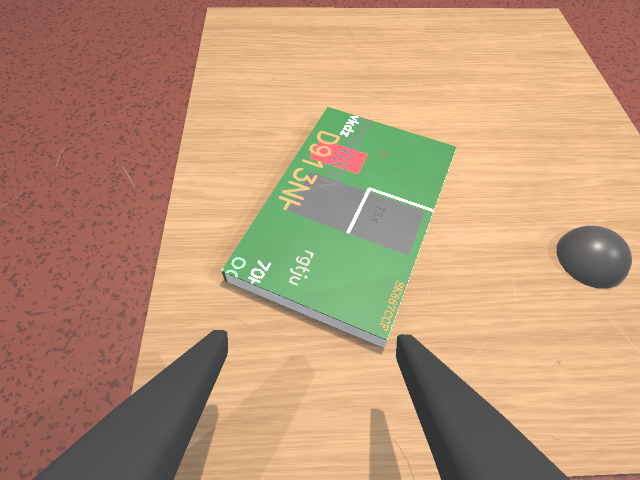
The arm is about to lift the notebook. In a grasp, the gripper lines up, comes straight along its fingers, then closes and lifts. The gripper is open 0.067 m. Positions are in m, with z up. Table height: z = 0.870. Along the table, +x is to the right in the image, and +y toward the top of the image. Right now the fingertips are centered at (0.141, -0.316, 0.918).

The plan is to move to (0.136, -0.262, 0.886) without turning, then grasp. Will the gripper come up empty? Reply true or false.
true

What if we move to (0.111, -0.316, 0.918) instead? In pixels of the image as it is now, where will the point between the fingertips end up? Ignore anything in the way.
(236, 343)

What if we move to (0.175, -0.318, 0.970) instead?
(428, 292)

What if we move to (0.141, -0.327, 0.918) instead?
(312, 373)
